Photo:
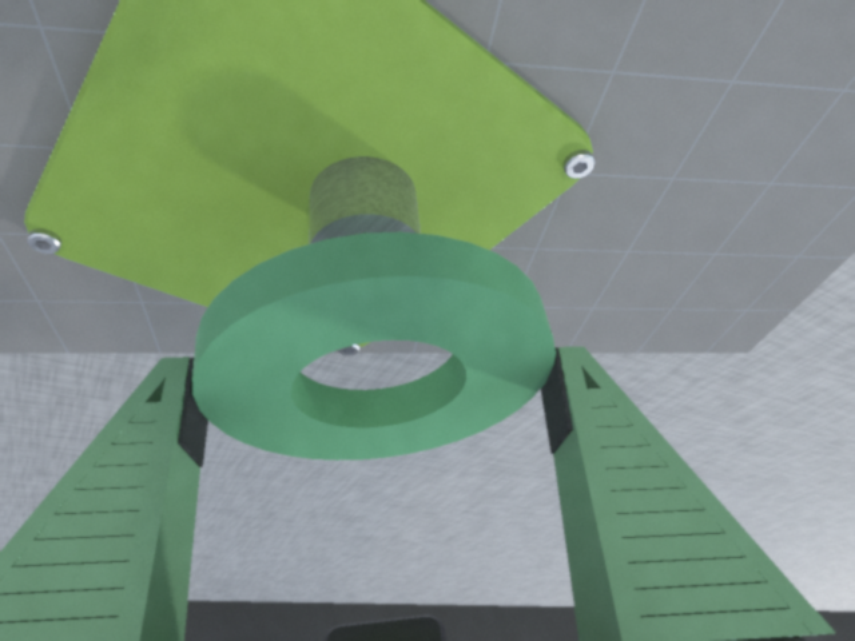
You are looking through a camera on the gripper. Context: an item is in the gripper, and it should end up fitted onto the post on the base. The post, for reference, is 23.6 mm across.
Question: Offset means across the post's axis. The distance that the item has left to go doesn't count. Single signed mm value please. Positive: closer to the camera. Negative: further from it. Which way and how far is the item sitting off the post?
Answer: 4

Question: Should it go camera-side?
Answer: No.

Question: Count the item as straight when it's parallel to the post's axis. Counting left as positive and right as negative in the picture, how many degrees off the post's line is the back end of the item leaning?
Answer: -3°

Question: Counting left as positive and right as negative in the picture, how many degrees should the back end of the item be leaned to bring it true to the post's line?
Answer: 3°

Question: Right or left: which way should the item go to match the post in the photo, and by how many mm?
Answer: Left, 1 mm

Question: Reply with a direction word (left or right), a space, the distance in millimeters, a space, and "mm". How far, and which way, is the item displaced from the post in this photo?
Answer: right 1 mm
